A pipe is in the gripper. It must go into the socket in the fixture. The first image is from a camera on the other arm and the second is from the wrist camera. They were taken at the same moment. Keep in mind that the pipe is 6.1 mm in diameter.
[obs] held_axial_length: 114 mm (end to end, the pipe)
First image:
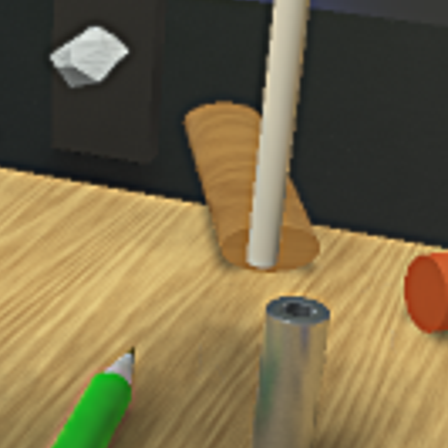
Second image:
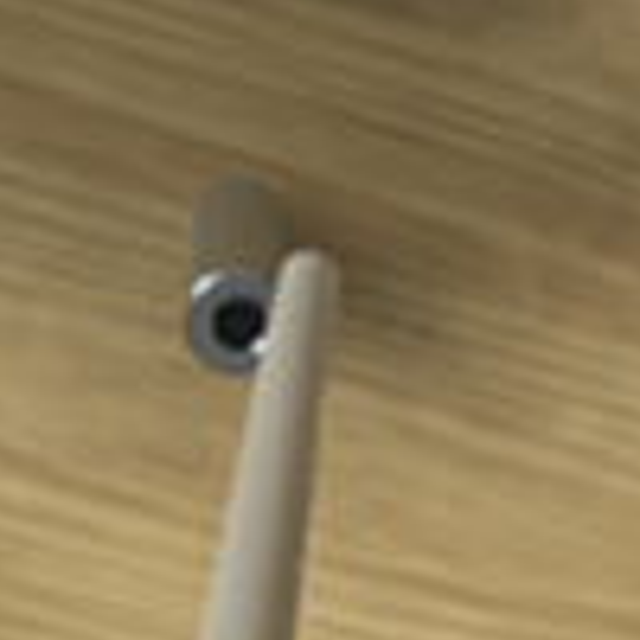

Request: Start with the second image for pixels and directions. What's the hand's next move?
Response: Swing the pipe's back end 5° to the right, pivoting on its tip. Shift the pipe 7.9 mm to the left and 6.9 mm further from the camera. Then guide it straight in.
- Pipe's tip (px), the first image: [262, 259]
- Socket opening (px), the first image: [298, 308]
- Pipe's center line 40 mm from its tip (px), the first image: [284, 63]
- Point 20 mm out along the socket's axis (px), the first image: [309, 212]
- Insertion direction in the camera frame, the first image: [-0.05, 0.85, 0.52]
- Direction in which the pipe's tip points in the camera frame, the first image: [-0.05, 0.80, 0.60]
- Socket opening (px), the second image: [240, 325]
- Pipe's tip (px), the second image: [309, 279]
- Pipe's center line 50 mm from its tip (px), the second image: [276, 473]
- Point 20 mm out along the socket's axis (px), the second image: [241, 391]
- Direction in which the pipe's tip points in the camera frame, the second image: [0.12, -0.26, 0.96]
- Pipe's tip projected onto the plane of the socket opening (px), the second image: [307, 261]
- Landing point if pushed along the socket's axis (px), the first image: [259, 290]
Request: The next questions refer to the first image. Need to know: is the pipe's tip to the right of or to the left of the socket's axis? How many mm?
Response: Left, 8.0 mm
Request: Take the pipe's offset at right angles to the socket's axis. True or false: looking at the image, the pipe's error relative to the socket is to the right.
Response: False
